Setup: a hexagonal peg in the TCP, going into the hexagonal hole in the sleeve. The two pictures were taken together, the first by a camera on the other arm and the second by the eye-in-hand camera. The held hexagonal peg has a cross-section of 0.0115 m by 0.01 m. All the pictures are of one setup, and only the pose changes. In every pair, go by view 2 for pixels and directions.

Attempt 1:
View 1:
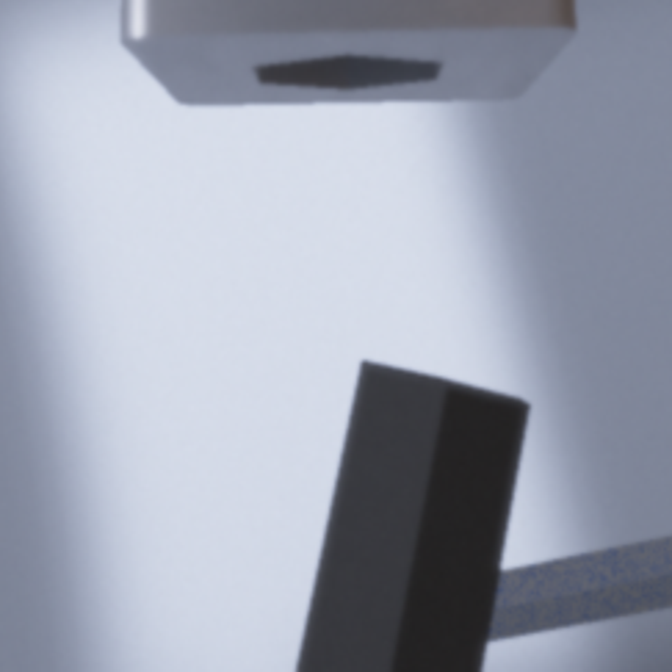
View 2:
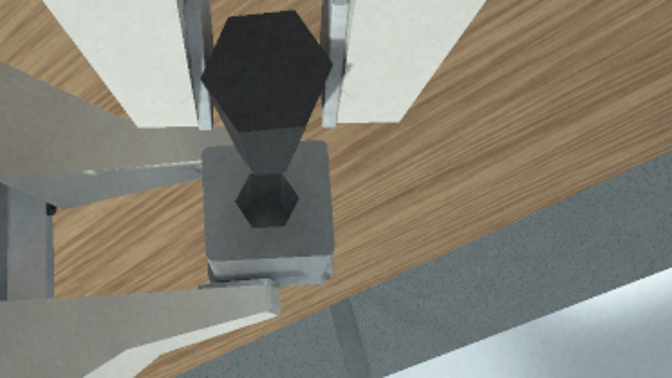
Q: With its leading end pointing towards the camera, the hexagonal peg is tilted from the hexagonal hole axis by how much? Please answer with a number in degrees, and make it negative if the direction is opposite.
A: -14
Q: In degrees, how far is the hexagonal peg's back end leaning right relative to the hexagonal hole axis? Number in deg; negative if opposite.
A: 0
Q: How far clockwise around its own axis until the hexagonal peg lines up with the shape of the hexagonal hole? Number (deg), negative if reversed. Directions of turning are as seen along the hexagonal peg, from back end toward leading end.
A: +2

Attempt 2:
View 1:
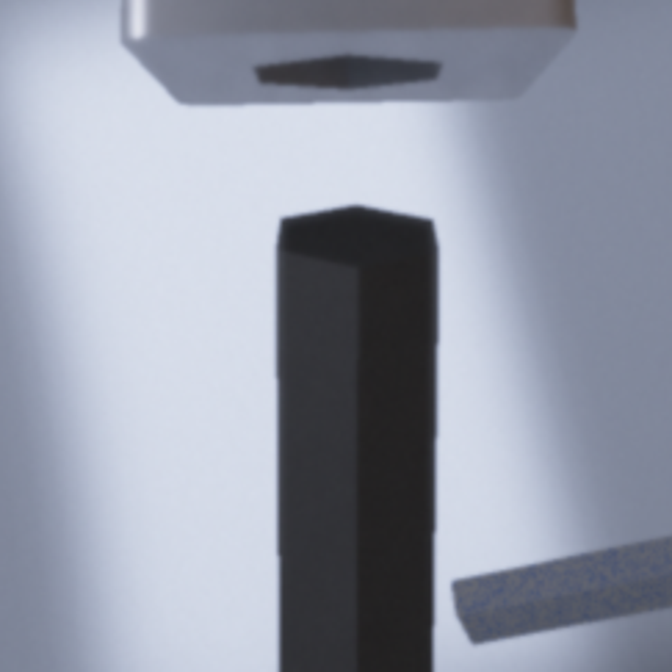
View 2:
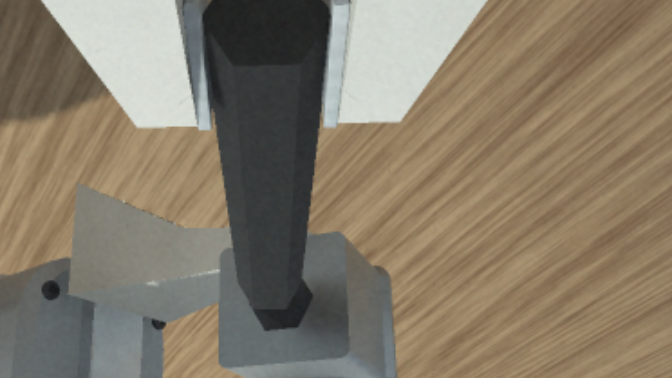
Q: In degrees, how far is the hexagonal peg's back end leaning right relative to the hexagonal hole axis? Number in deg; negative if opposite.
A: +22
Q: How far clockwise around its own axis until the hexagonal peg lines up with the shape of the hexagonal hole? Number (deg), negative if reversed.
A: 0

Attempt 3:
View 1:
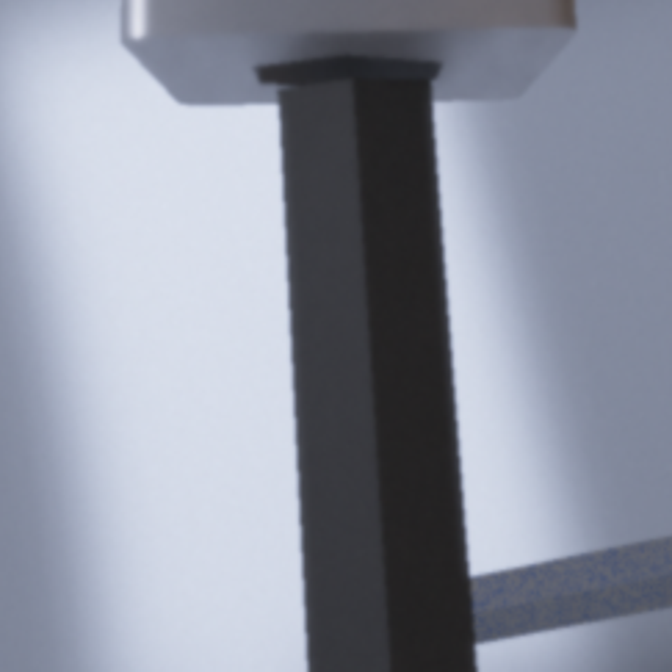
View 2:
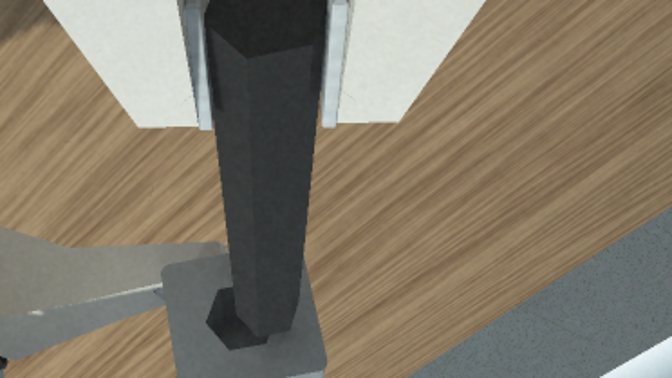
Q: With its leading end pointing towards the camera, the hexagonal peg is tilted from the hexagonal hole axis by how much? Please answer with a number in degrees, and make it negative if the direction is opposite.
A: +2
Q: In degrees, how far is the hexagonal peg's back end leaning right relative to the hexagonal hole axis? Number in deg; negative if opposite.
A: 0
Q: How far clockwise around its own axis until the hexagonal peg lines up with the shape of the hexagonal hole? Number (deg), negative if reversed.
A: +2

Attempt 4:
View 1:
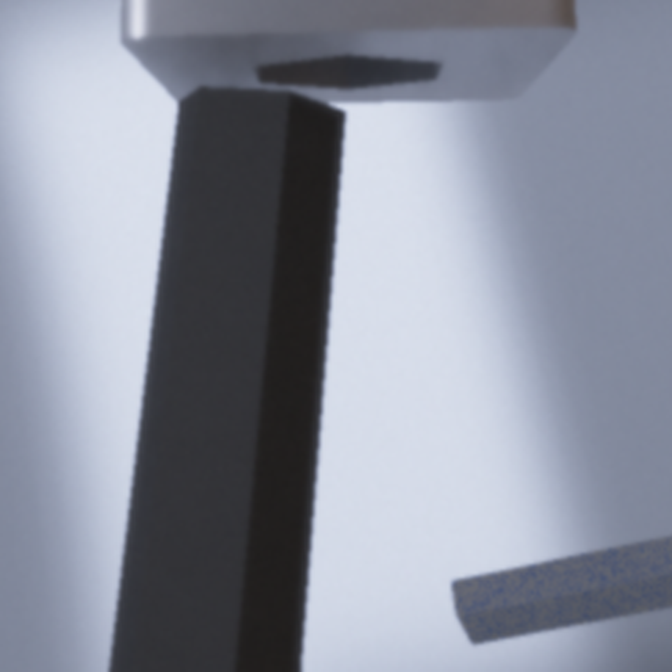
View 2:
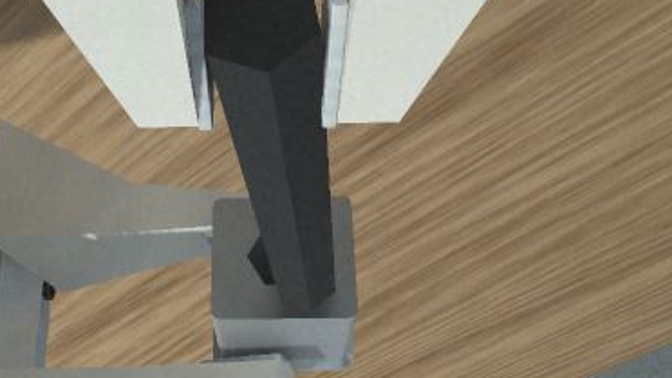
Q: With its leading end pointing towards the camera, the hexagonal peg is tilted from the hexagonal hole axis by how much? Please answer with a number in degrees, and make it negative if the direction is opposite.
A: -6
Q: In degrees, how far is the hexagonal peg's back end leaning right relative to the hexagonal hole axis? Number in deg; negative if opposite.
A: -4
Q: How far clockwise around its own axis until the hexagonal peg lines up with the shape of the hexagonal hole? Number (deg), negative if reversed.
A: -22

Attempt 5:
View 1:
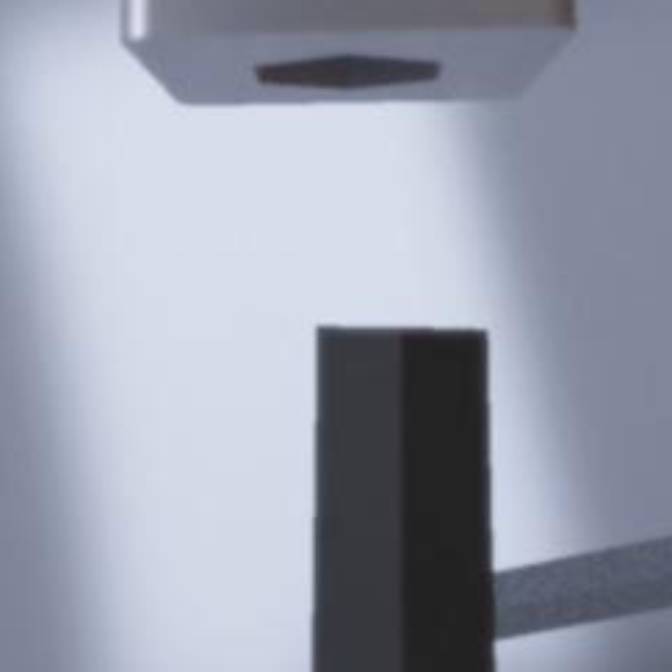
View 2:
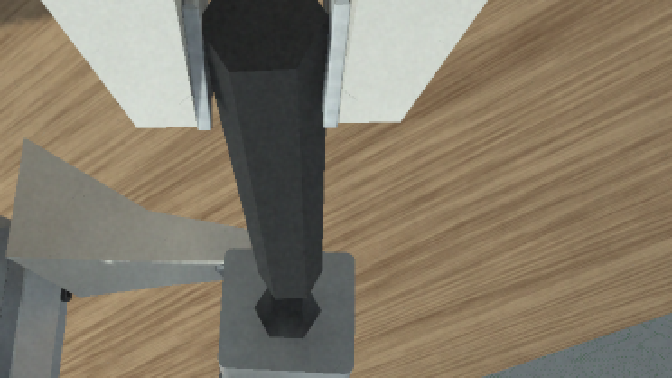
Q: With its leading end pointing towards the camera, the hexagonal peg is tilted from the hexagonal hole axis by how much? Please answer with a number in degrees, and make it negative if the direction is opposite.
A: -2
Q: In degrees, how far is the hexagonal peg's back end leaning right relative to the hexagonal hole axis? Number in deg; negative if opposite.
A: -3
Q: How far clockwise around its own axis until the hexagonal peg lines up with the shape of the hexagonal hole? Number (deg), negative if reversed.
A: +3
